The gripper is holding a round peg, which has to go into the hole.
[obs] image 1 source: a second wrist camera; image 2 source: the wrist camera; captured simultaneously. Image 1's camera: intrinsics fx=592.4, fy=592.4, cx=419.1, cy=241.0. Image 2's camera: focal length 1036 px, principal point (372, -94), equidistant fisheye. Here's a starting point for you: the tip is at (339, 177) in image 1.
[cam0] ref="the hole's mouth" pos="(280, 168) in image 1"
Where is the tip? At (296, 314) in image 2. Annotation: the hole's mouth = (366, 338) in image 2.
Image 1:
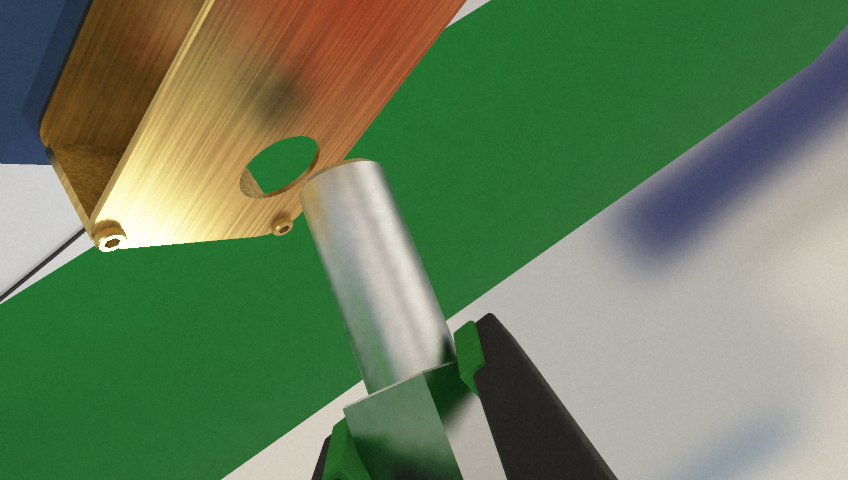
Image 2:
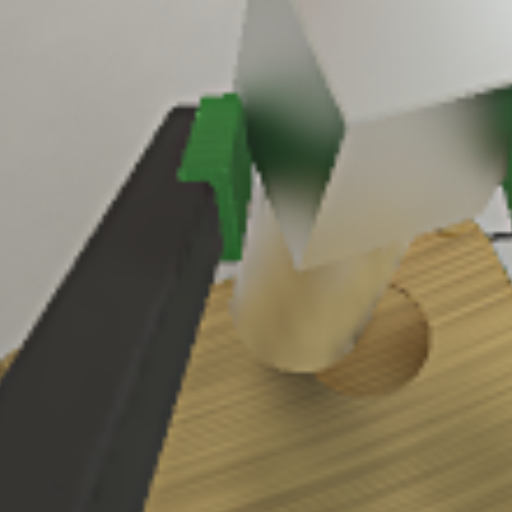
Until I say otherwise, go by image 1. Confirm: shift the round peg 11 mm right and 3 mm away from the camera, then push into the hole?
No. That move goes the wrong way. Swing the round peg's rear end 13.9 deg right and 4.3 deg towards the camera, pivoting on its tip. Shift the round peg 11 mm left and 3 mm away from the camera. Then push it straight in.
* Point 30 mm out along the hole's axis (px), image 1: (341, 256)
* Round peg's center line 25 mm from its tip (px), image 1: (373, 267)
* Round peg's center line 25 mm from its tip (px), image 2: (318, 253)
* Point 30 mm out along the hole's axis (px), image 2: (355, 274)
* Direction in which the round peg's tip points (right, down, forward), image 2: [-0.20, 0.69, 0.69]
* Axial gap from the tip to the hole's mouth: 13 mm
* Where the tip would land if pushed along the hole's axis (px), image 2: (304, 339)
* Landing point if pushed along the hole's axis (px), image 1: (312, 140)
